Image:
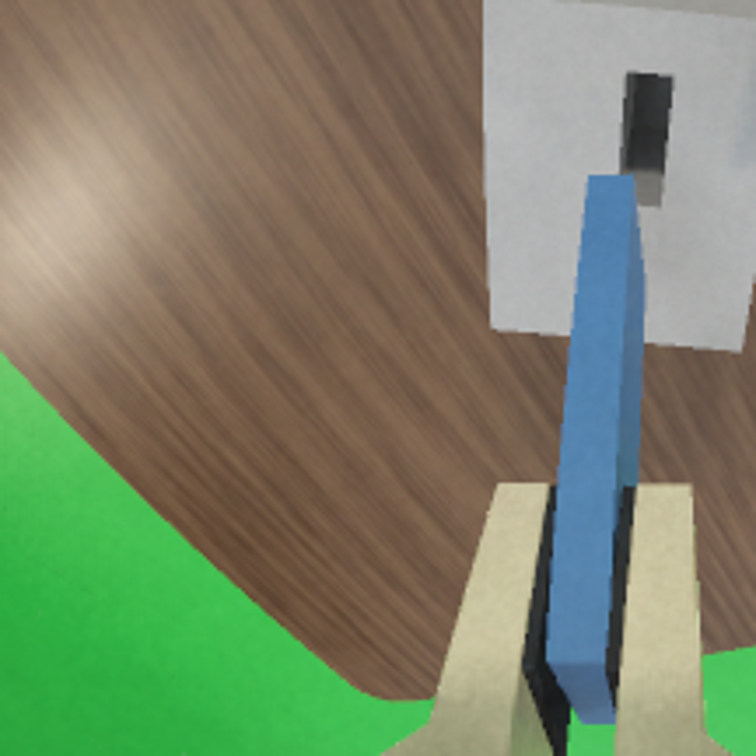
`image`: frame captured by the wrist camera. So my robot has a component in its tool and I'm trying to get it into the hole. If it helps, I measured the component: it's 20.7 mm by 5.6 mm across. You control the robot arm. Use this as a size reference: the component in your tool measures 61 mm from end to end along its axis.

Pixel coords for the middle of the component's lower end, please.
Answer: (618, 232)
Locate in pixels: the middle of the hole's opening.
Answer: (644, 142)
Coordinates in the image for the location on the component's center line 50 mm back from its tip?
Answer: (597, 593)
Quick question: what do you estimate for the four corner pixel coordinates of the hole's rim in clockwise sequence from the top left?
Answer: (625, 71), (674, 76), (661, 207), (616, 203)
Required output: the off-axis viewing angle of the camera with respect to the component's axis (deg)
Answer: 46 degrees
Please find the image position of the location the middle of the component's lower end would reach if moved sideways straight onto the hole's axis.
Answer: (632, 208)
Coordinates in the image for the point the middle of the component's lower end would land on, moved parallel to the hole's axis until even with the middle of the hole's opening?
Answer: (630, 164)
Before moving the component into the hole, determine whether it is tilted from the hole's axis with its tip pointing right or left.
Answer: left
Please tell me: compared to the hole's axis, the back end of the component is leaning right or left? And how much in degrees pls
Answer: right, 4 degrees
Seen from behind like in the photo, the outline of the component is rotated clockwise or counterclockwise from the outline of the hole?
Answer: counterclockwise
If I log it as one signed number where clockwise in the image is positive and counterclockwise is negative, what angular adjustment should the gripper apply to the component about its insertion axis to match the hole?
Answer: 8°
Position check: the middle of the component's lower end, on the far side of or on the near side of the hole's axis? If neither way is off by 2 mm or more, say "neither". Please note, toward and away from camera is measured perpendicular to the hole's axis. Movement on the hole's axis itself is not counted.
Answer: far side
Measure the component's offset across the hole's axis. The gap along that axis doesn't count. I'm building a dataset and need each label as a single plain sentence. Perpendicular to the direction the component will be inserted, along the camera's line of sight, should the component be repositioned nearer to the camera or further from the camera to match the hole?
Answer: It should be repositioned nearer to the camera.
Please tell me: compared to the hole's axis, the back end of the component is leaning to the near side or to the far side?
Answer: far side
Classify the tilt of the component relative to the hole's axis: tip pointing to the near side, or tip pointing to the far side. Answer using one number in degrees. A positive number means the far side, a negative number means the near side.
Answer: -11
